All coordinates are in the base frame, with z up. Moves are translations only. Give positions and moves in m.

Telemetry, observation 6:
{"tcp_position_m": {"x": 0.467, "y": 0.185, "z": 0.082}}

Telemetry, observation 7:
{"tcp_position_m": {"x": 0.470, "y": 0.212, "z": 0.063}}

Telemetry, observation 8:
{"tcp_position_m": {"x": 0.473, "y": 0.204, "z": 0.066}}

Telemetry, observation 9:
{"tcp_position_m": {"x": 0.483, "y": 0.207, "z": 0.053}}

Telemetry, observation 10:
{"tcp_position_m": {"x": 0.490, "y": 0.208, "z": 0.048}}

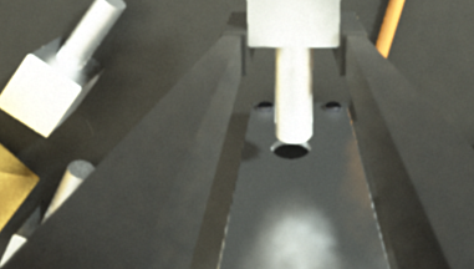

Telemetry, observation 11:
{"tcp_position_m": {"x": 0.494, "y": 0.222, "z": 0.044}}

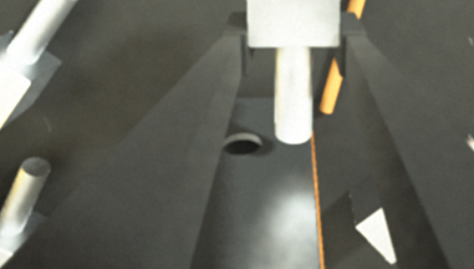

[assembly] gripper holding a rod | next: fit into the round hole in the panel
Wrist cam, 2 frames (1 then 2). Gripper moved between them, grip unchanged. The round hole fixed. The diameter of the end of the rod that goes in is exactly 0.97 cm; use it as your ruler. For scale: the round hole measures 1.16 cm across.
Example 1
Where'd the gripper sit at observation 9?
{"x": 0.483, "y": 0.207, "z": 0.053}
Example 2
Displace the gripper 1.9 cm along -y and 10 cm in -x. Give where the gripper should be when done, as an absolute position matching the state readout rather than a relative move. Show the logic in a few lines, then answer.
Now at {"x": 0.494, "y": 0.222, "z": 0.044}
Move by {"x": -0.100, "y": -0.019, "z": 0.000}
x: 0.494 - 0.100 = 0.394
y: 0.222 - 0.019 = 0.203
z: 0.044 + 0.000 = 0.044
Final answer: {"x": 0.394, "y": 0.203, "z": 0.044}
